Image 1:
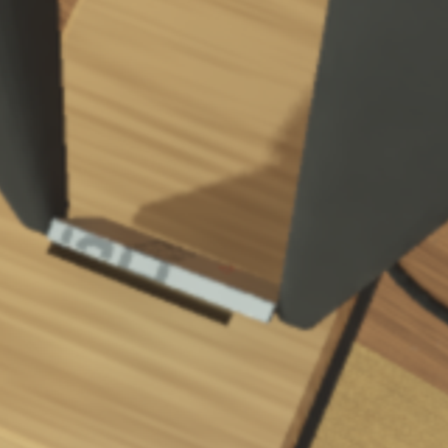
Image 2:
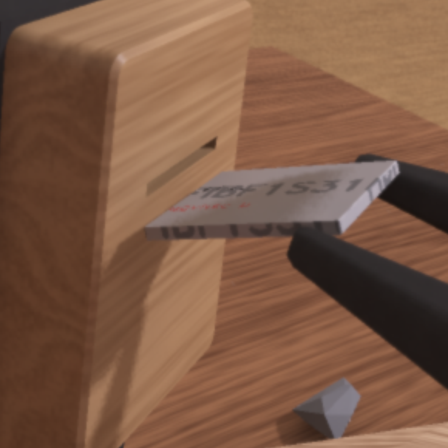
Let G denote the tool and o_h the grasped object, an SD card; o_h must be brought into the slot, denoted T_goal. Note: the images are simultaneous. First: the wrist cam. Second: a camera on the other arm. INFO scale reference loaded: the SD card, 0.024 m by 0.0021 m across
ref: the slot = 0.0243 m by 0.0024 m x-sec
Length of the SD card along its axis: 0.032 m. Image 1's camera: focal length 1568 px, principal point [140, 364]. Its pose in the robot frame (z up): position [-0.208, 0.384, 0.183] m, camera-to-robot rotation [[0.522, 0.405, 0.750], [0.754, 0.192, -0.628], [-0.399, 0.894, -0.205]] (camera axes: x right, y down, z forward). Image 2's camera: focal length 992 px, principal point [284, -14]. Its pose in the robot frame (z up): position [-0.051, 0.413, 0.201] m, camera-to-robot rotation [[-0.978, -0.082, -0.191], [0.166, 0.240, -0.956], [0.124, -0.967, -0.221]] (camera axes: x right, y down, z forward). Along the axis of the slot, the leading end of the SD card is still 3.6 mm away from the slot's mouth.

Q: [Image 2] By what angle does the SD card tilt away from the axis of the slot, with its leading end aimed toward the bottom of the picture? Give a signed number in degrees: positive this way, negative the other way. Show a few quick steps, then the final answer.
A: Leading end at [186, 203]
30 mm back along its center line: [359, 195]
If it were straight, that would be at [364, 258]
The difference has a component of 58.5 px toward the top of the picture
At about 6.96 px/mm, that's 58.5 / 6.96 = 8.4 mm
Its tail end leans asin(8.4 / 30) = 16° that way, so its leading end points toward the bottom of the picture
Answer: 16

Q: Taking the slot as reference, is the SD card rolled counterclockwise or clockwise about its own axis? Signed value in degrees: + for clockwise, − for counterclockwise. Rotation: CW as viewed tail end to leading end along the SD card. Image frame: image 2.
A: -1

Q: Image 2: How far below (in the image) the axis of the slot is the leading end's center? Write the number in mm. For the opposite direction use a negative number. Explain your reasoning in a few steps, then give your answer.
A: Leading end at [186, 203], slot at [183, 164]
Gap along the axis ≈ 3.6 mm
Pushed straight in, it lands at [166, 197]
Its miss has a component of 36.4 px toward the bottom of the picture
Scale that way ≈ 6.31 px/mm
Offset = 36.4 / 6.31 = 5.8 mm
Answer: 5.8

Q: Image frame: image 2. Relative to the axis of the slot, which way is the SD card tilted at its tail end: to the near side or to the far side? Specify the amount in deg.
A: near side, 12°

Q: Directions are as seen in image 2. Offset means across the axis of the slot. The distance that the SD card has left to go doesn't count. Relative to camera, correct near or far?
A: Far

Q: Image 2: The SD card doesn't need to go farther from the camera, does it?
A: Yes, it does.

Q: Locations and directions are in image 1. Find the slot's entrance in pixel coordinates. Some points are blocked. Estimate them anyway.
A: [139, 281]

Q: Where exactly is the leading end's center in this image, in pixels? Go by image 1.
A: [190, 259]

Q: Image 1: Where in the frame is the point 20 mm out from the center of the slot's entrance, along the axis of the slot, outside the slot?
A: [131, 227]

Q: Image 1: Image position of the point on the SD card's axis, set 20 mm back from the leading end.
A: [172, 266]

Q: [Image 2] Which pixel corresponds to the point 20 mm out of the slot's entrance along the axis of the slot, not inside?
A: [296, 197]

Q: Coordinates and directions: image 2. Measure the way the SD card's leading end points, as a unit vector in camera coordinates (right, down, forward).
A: [-0.88, 0.14, 0.45]

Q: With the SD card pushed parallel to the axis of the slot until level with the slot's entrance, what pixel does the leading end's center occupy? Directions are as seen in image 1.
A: [190, 268]

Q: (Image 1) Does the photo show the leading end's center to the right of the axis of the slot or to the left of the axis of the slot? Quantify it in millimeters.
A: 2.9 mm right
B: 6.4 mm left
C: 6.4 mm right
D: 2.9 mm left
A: C
